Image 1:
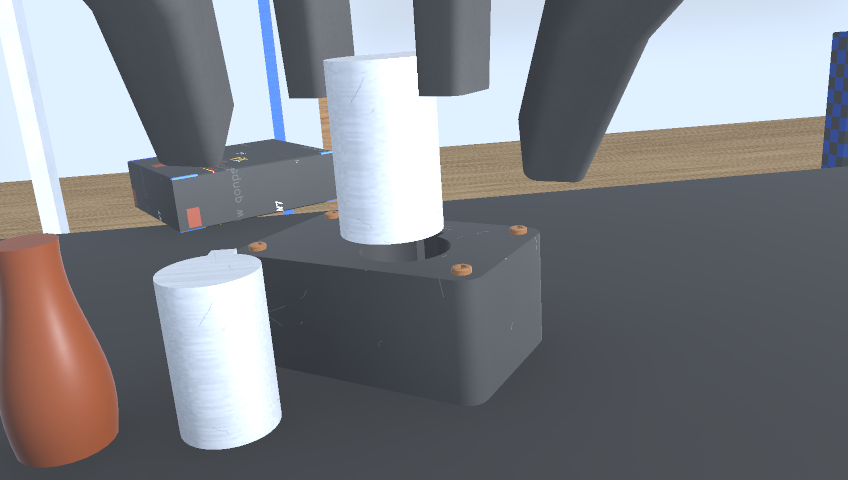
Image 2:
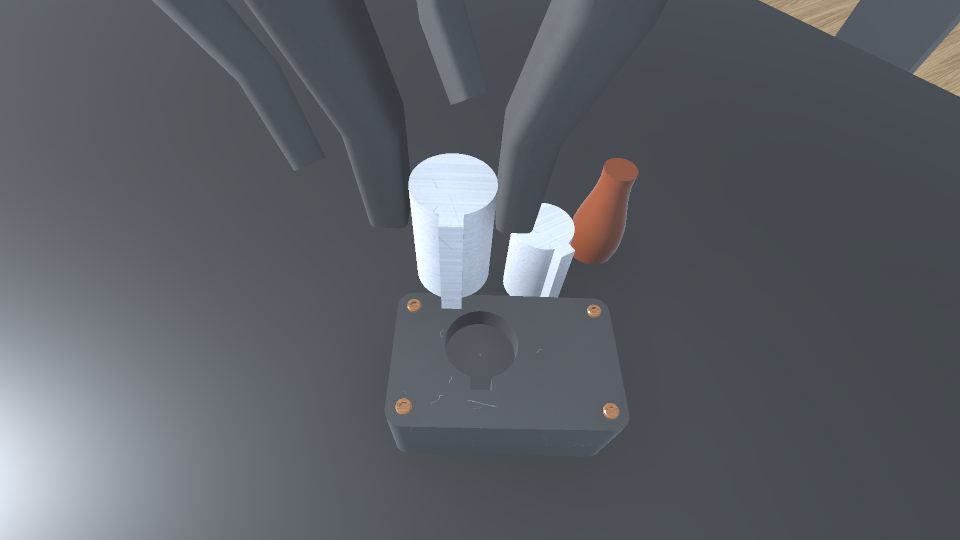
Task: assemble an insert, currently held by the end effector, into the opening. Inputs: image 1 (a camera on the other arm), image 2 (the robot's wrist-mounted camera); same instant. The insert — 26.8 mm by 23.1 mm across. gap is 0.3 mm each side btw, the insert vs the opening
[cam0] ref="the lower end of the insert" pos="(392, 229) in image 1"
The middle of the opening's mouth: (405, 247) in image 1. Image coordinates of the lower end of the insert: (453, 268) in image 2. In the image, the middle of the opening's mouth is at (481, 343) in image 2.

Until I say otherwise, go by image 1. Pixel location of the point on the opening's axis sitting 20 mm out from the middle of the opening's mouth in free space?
(399, 171)
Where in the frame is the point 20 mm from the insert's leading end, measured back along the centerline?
(385, 140)
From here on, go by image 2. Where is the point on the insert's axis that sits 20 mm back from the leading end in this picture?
(453, 227)
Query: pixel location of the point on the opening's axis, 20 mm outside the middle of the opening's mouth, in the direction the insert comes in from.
(485, 311)
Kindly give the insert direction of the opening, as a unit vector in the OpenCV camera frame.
[-0.05, 0.58, 0.81]
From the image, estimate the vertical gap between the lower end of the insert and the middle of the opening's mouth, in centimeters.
1.15
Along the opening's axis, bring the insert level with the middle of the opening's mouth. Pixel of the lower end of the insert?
(453, 287)
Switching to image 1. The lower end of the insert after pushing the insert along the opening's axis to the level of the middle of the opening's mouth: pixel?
(396, 277)
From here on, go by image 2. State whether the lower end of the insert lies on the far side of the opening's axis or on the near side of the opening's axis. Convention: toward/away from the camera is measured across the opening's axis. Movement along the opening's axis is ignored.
Far side
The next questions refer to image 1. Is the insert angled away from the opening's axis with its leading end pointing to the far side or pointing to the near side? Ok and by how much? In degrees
0.5° to the far side
